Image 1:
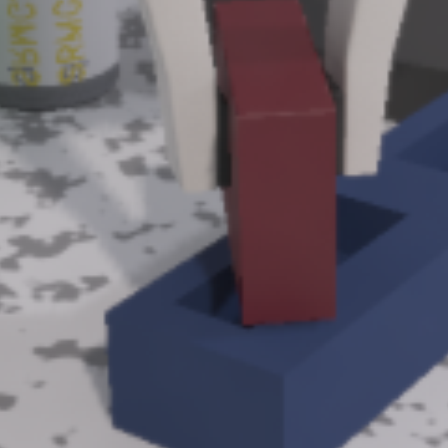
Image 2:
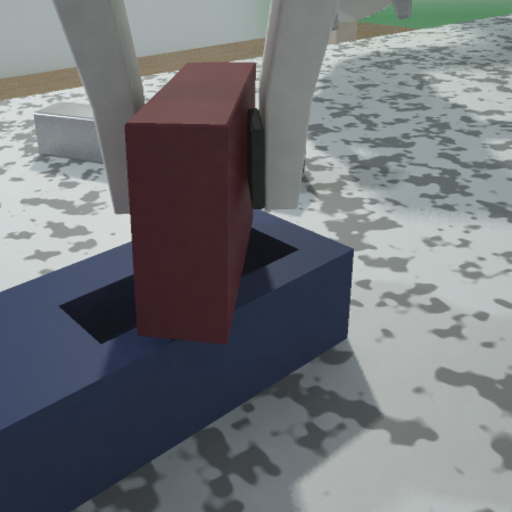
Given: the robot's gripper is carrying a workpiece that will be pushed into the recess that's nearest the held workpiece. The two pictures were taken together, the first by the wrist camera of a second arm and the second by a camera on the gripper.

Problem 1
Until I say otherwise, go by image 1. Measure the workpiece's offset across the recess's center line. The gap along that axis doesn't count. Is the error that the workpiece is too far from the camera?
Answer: No
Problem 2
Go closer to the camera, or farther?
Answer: Farther.
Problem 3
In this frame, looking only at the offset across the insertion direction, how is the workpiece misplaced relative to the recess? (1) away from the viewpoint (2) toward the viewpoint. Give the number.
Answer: 2
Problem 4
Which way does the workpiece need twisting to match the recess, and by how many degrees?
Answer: Clockwise, 40°
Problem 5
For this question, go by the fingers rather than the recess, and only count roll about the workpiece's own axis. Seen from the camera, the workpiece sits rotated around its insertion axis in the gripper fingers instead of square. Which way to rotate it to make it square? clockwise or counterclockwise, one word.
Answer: counterclockwise
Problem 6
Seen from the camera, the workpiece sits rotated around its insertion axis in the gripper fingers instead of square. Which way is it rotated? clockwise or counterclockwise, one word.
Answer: clockwise
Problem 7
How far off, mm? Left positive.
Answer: 3.9 mm
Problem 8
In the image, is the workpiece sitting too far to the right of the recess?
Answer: No
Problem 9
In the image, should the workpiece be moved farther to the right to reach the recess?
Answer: Yes
